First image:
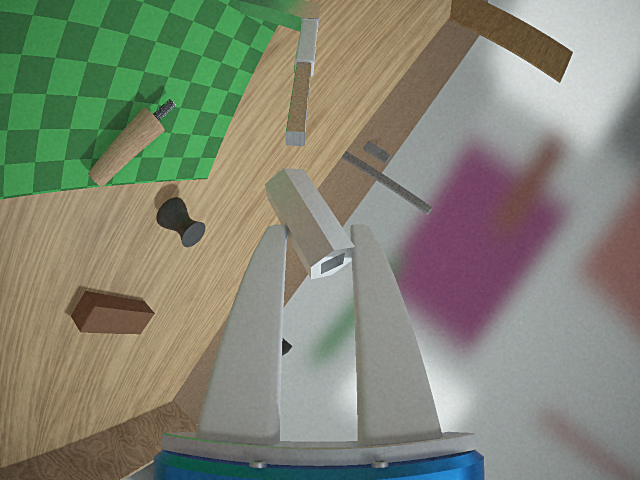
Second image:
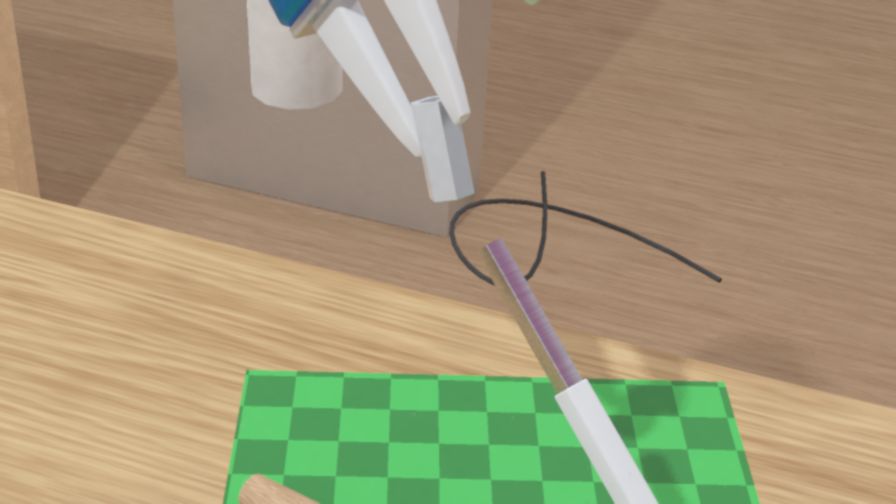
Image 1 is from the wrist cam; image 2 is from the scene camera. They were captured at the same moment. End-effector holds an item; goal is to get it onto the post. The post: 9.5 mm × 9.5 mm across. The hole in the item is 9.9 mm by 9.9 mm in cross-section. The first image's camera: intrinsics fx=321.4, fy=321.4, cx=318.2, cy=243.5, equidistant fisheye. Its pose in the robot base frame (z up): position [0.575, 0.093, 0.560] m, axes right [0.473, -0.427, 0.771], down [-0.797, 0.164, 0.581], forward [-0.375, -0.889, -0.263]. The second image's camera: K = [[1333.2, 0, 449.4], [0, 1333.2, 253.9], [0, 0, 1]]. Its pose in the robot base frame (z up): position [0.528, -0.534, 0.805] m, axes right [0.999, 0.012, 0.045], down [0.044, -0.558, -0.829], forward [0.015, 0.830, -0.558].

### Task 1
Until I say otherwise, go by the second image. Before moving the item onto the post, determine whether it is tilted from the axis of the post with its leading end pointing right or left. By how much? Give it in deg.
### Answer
18° left
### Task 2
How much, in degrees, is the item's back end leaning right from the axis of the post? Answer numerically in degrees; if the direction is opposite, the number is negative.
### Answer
18
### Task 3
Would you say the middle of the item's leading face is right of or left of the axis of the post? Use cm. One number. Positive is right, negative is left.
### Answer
-0.3
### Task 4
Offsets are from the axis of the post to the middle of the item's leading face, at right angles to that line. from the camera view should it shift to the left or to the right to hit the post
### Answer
to the right
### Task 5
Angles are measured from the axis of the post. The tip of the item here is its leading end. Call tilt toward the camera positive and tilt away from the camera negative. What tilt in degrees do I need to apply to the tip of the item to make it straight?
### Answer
+23°
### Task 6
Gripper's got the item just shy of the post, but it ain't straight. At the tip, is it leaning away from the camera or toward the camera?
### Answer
Away
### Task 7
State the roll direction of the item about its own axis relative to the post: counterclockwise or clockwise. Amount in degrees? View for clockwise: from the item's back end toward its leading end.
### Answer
4° counterclockwise
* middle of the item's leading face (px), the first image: [285, 184]
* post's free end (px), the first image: [295, 138]
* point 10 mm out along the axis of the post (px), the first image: [293, 152]
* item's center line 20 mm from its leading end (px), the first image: [304, 217]
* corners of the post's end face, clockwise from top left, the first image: [285, 131], [305, 132], [304, 146], [285, 145]
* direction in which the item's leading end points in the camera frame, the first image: [-0.46, -0.77, 0.44]
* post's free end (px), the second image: [489, 245]
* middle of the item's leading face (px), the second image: [452, 196]
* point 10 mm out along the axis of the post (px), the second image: [478, 225]
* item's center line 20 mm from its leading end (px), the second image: [443, 152]
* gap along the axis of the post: 2.7 cm
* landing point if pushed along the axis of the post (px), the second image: [482, 249]
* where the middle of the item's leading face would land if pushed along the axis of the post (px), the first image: [290, 142]
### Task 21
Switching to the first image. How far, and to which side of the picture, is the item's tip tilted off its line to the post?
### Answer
29° to the left
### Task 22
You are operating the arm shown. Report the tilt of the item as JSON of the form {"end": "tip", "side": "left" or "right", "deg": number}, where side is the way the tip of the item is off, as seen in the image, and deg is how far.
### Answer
{"end": "tip", "side": "left", "deg": 29}
